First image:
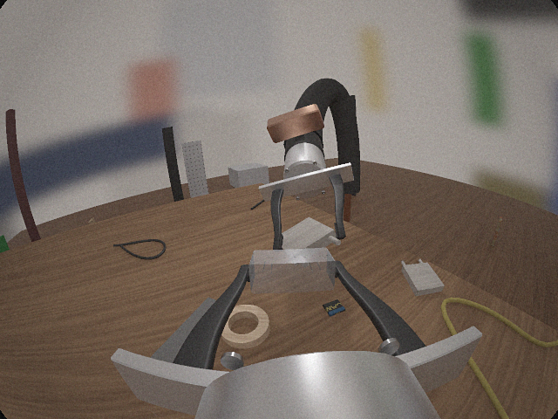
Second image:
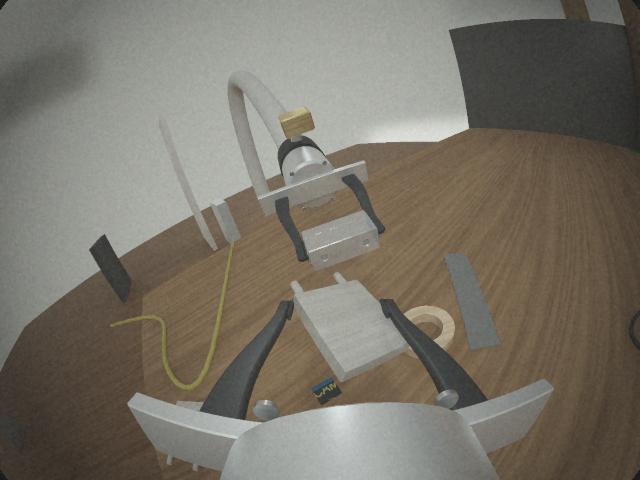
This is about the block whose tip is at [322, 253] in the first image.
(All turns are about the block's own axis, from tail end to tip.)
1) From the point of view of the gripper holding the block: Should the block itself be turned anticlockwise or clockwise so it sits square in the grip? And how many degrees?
anticlockwise, 10°
